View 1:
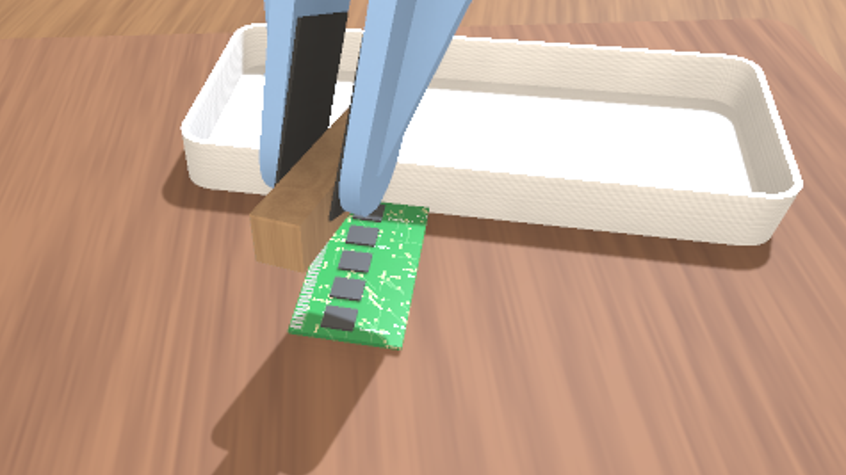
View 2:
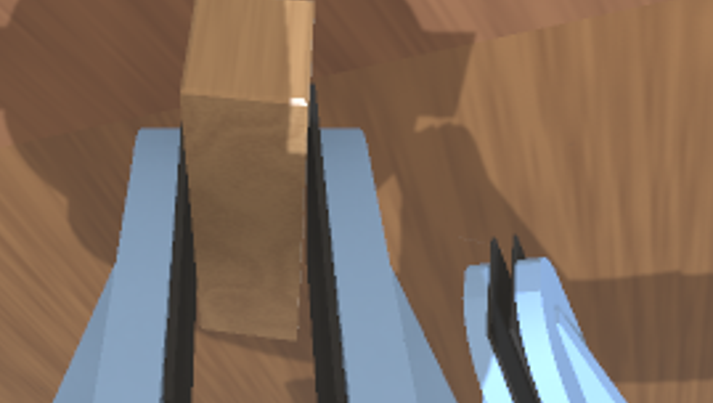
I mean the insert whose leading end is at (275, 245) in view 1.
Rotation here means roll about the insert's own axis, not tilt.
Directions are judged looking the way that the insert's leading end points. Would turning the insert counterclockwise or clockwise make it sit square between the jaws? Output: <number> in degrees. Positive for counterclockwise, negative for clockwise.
6
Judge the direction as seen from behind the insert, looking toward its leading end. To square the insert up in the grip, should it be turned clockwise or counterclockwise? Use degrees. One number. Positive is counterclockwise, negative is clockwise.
6
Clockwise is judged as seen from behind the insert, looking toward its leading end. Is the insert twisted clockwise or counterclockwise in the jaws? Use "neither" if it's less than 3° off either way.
clockwise
